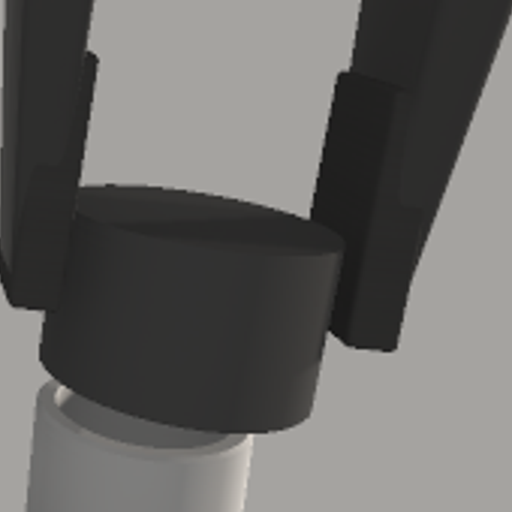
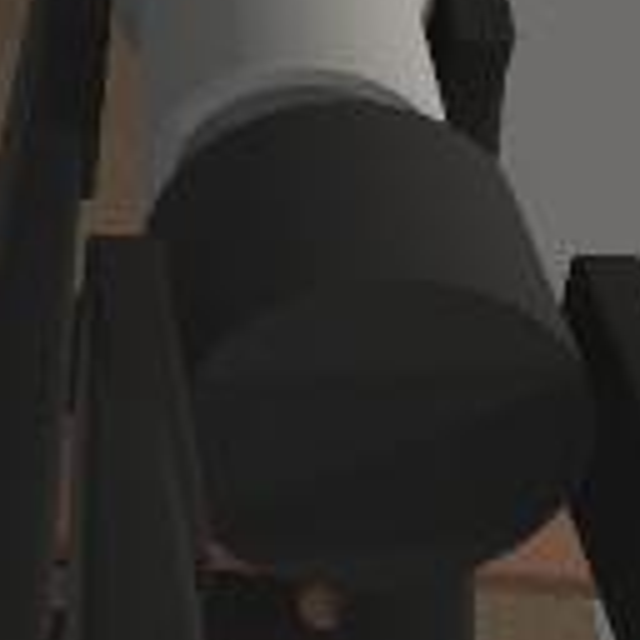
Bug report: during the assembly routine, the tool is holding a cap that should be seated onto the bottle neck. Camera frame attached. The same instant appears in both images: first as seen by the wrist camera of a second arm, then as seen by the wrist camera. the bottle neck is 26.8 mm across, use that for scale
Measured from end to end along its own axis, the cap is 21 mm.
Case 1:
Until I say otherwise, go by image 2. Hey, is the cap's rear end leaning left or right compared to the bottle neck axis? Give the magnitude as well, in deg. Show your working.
Leading end at [329, 250]
20 mm back along its center line: [378, 434]
If it were straight, that would be at [360, 443]
The difference has a component of 19.5 px right
At about 13.21 px/mm, that's 19.5 / 13.21 = 1.5 mm
Its rear end leans asin(1.5 / 20) = 4° that way, so its leading end points left
So: 4 deg right
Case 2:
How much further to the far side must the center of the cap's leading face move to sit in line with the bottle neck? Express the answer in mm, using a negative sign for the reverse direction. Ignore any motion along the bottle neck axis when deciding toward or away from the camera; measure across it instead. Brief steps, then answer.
Image 2: leading end at [329, 250], bottle neck at [300, 181]
Image 1: leading end at [170, 378], bottle neck at [143, 407]
Let g be the gap along the axis, d the offset away from image 2's camera, and s the offset to the right in image 2
s ≈ 1.6 mm
In image 2 it looks 5.9 mm out along the axis: 0.69 g + 0.72 d = 5.9
In image 1 it looks 4.1 mm out along the axis: 0.91 g - 0.36 d + 0.2 s = 4.1
Solving: g = 5.4 mm, d = 3.1 mm
So: -3.1
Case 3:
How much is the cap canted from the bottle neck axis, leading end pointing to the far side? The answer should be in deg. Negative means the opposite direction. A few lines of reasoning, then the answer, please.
If it were straight, the cap would be seen about 46° from end-on
It's seen about 44° from end-on
Its rear end leans 46 - 44 = 2° to the near side, so its leading end points to the far side
So: 2
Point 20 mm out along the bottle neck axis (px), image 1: [160, 258]
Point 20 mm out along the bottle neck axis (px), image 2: [326, 362]
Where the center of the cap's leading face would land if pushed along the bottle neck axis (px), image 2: [322, 205]
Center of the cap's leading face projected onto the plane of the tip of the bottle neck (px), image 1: [166, 418]
